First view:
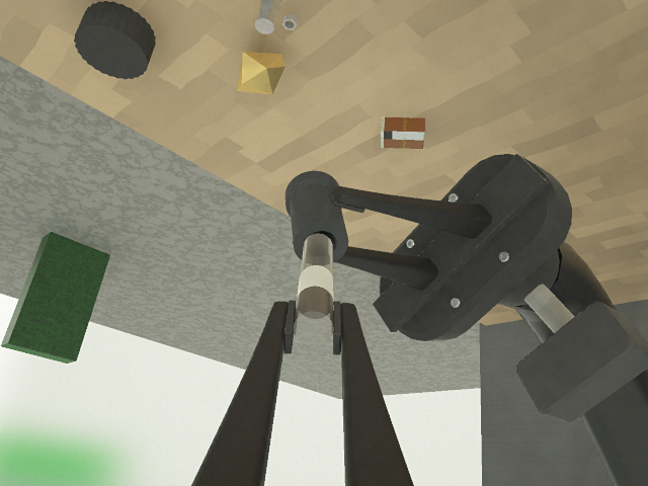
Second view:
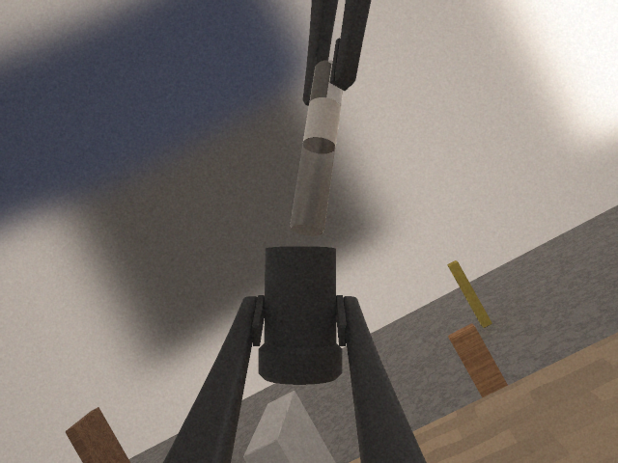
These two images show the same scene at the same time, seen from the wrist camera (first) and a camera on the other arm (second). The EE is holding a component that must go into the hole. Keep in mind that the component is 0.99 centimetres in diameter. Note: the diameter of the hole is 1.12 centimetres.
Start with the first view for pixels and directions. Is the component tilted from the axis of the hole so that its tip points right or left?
right
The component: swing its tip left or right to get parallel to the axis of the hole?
left
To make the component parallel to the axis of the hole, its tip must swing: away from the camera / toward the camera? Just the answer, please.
toward
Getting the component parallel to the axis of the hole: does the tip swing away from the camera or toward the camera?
toward
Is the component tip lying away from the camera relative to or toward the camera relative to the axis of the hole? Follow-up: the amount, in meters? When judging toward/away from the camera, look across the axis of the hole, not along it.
0.0033 m toward
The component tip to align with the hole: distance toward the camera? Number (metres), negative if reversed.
-0.0033
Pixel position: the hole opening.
(321, 244)
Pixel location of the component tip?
(318, 246)
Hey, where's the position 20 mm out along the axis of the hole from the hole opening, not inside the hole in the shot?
(327, 280)
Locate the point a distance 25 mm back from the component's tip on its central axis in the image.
(316, 277)
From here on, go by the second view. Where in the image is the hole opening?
(300, 248)
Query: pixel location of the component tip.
(306, 230)
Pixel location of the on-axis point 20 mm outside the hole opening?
(300, 177)
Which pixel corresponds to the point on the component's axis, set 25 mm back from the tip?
(318, 152)
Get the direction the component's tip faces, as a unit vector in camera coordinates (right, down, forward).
[-0.14, 0.93, -0.33]
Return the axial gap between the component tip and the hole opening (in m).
0.0054
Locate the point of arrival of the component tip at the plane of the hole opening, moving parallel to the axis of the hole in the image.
(306, 249)
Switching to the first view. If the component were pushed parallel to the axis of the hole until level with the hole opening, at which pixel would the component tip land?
(316, 236)
